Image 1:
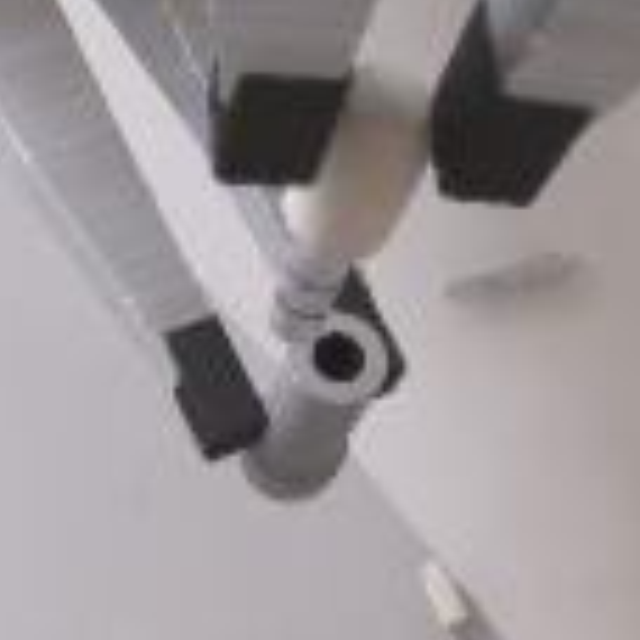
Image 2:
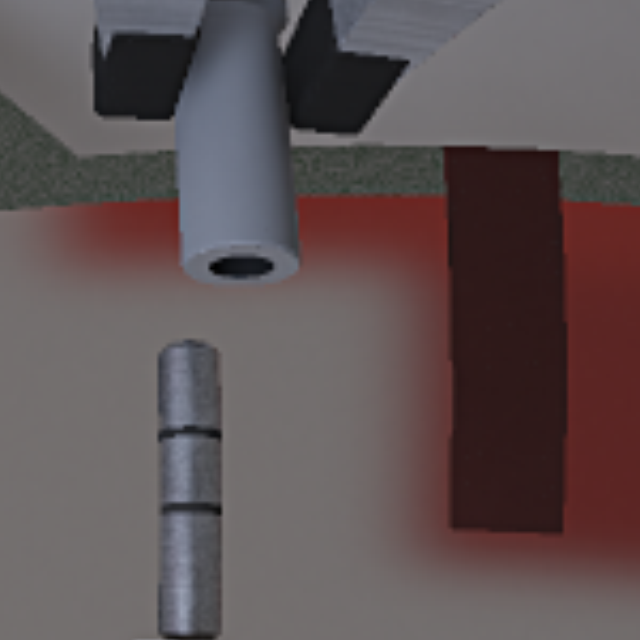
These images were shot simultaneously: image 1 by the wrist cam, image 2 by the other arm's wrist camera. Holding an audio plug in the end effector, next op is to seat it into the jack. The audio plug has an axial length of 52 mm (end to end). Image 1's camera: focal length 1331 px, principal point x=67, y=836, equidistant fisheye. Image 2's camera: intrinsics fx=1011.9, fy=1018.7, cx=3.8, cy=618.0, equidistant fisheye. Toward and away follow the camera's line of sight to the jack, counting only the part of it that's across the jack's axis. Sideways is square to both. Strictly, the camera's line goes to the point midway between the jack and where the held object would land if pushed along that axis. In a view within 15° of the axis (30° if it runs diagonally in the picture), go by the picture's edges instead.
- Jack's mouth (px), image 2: x=241, y=266
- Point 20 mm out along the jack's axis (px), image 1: x=371, y=293

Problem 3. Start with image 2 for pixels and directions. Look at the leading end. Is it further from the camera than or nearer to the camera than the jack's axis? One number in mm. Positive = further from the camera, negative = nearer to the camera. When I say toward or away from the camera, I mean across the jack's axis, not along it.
-4.3

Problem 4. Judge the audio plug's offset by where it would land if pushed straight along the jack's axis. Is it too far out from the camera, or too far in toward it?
Too far in toward the camera, 4.3 mm.
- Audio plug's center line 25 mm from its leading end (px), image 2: x=190, y=592
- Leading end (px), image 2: x=188, y=346
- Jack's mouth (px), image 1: x=338, y=357
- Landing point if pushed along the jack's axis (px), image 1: x=281, y=355
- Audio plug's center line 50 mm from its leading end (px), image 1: x=382, y=108
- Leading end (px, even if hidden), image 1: x=294, y=323
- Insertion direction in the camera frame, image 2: [0.00, -1.00, 0.02]
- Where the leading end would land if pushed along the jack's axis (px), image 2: x=185, y=253

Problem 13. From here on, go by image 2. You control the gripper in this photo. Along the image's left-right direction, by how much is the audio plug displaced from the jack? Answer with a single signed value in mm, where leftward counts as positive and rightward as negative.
+6.0 mm

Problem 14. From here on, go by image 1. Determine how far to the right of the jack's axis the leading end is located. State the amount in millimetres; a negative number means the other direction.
-6.7
